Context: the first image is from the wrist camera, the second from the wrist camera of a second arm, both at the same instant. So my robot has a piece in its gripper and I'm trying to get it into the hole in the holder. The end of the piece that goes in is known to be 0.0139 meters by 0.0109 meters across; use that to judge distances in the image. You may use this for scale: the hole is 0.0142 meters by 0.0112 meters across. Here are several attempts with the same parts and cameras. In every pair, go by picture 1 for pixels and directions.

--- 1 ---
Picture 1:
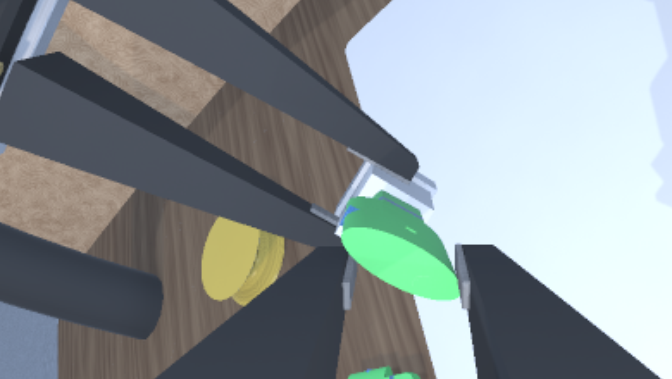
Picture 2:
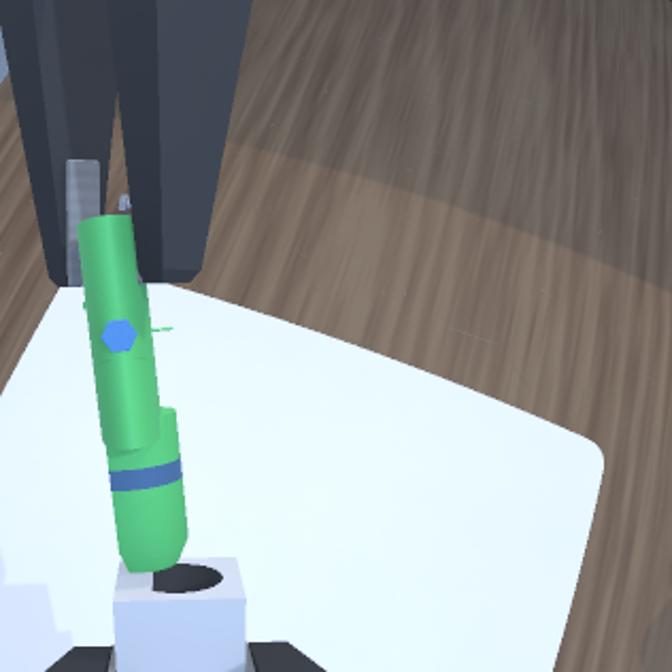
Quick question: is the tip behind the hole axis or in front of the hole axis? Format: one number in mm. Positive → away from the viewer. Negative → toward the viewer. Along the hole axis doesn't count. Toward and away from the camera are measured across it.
-4.4
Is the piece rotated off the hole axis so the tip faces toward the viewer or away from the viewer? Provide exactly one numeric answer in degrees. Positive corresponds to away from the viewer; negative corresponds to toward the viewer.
4
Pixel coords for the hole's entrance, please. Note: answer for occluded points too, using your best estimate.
[384, 222]
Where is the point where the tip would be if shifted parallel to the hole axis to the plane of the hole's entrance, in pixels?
[393, 207]

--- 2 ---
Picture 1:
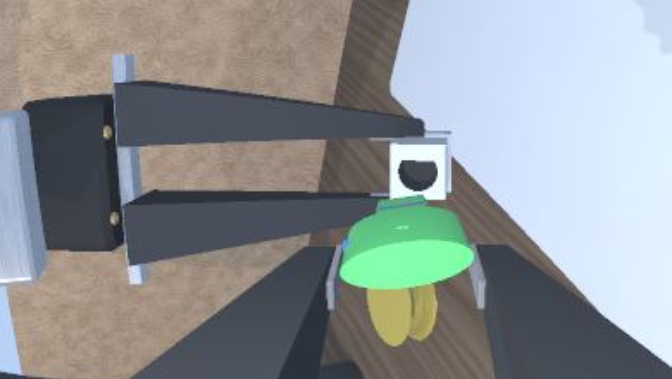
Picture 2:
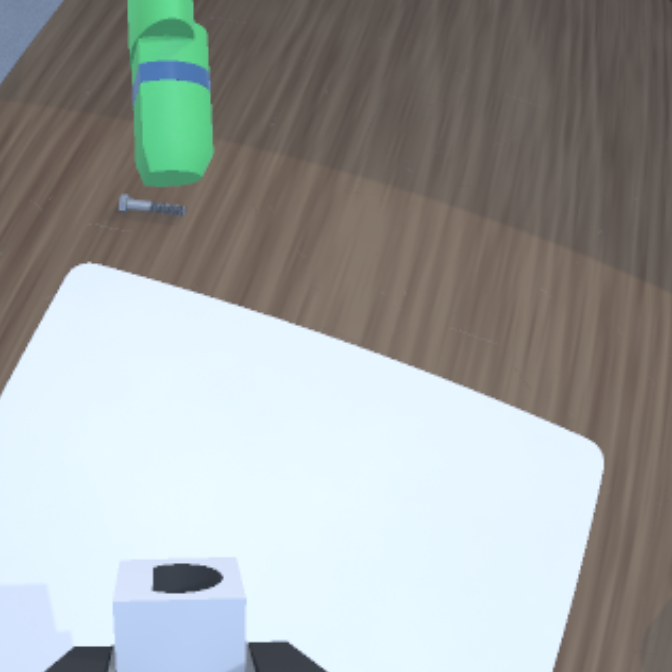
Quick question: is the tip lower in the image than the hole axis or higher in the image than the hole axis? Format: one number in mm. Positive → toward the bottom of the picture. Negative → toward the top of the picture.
0.1
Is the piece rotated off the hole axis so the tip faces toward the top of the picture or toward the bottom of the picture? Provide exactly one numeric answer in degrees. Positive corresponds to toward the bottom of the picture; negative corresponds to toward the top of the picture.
1
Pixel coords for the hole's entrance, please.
[417, 172]
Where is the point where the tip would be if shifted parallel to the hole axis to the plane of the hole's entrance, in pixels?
[418, 172]

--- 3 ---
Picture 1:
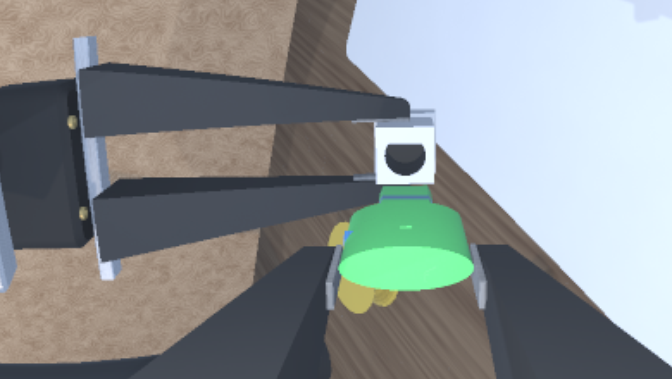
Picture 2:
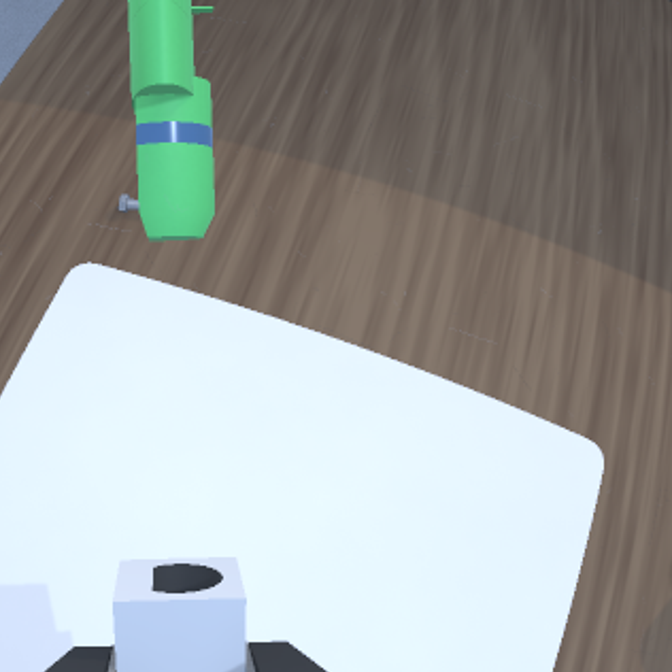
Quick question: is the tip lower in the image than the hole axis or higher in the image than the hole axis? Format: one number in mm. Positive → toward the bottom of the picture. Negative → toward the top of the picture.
0.0
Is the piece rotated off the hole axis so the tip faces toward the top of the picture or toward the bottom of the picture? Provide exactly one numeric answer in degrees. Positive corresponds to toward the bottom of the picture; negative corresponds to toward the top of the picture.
0
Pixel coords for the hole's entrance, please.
[405, 155]
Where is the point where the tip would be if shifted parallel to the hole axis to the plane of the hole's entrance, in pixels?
[405, 155]

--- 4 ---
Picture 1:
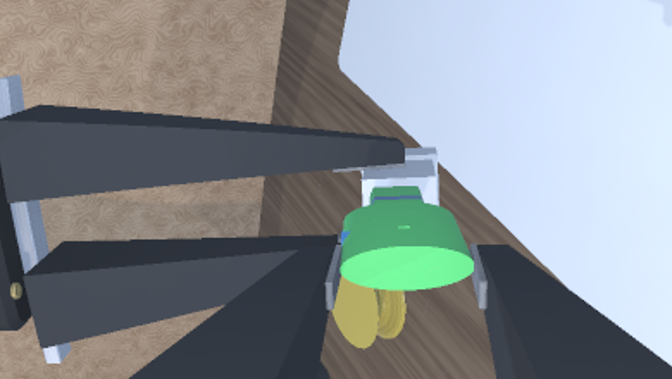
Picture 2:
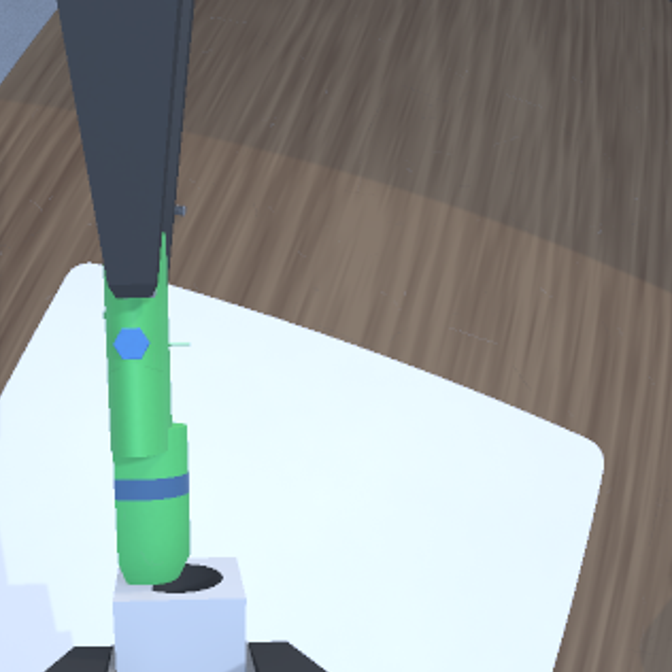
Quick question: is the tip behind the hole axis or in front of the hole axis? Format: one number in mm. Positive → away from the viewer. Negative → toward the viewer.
-4.8
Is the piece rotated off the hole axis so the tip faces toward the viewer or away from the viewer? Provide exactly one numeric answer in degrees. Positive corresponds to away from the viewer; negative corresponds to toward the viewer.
0
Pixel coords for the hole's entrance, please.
[400, 213]
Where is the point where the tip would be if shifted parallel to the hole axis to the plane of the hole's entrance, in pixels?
[395, 196]

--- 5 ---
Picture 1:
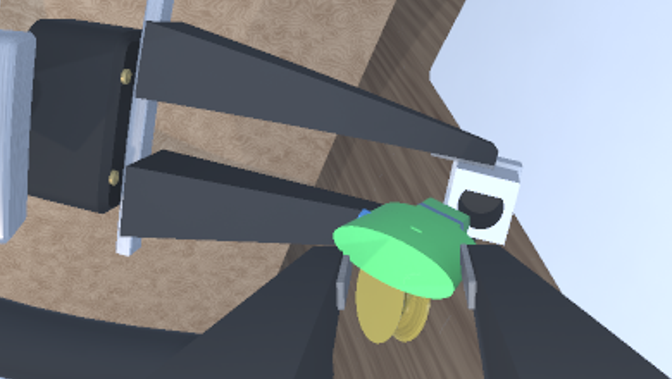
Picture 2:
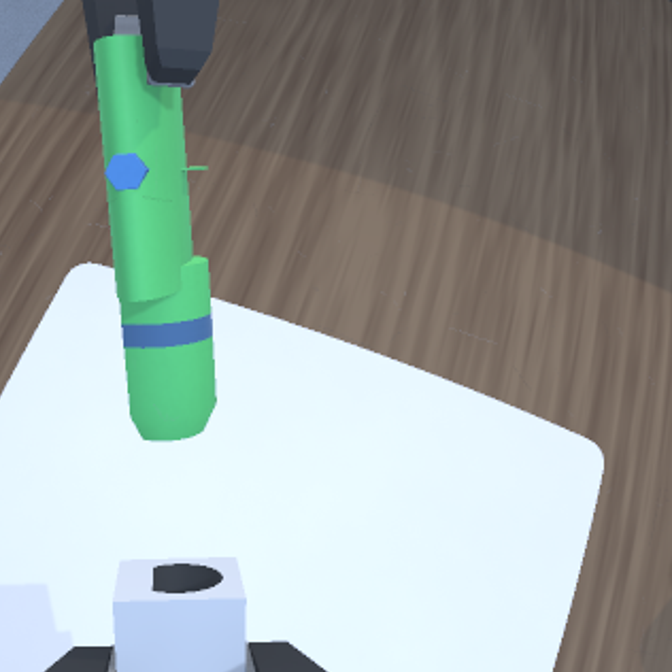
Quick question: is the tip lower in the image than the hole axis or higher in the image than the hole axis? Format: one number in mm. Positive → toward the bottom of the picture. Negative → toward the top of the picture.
-2.7
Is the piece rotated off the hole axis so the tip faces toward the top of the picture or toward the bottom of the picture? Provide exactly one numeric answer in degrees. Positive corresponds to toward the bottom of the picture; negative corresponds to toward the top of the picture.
4
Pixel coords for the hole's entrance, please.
[480, 206]
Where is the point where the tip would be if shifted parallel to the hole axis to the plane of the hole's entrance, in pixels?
[451, 197]
